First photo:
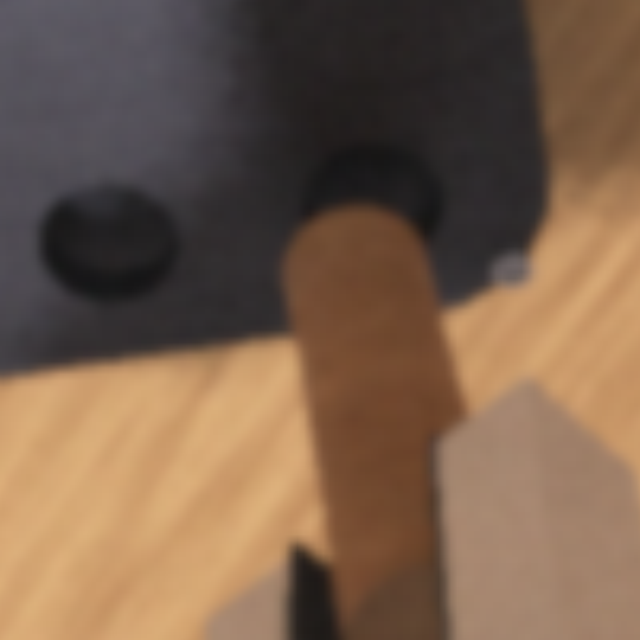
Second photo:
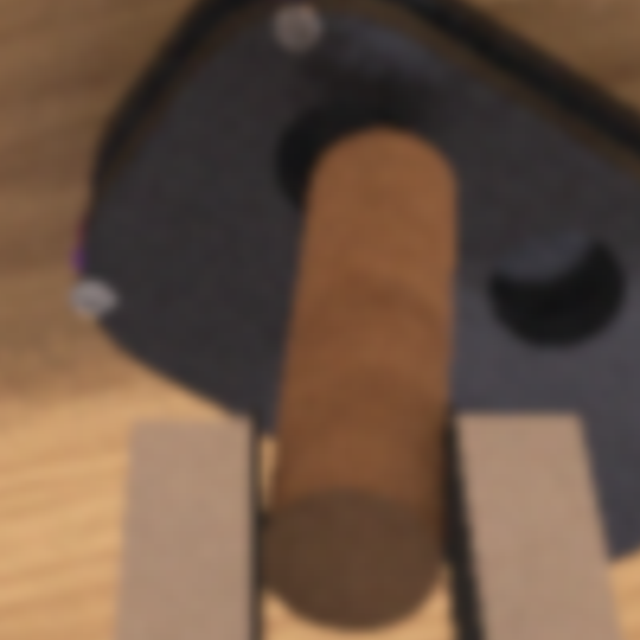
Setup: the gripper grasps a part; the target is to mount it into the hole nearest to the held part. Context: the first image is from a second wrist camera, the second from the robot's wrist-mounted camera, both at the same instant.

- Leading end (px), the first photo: [355, 269]
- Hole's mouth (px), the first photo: [373, 204]
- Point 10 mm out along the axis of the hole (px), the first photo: [377, 256]
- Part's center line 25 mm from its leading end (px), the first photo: [384, 402]
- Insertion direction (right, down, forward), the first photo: [-0.03, -0.51, 0.86]
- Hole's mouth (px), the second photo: [345, 163]
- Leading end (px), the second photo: [383, 194]
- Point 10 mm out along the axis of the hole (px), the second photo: [348, 210]
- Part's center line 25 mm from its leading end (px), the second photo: [371, 327]
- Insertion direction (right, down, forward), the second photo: [0.00, -0.45, 0.89]
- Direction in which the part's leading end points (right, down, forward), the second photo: [0.10, -0.45, 0.89]
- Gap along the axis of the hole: 8.0 mm
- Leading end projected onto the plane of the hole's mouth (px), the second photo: [380, 157]
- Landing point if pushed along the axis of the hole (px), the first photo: [352, 228]

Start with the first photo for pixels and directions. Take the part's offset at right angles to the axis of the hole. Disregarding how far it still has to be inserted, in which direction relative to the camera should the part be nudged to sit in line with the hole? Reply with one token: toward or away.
toward

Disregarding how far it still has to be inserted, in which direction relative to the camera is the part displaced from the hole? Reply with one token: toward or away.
away

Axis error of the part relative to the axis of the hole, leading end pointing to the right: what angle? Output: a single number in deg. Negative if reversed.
-4

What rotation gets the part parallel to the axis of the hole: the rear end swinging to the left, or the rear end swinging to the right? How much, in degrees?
4° left

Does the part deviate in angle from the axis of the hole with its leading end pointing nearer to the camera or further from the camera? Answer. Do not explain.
Further

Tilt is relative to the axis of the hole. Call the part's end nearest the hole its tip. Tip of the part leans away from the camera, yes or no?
Yes

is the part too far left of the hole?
yes

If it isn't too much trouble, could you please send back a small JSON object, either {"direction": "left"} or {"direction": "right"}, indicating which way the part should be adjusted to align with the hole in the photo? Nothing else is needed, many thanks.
{"direction": "right"}
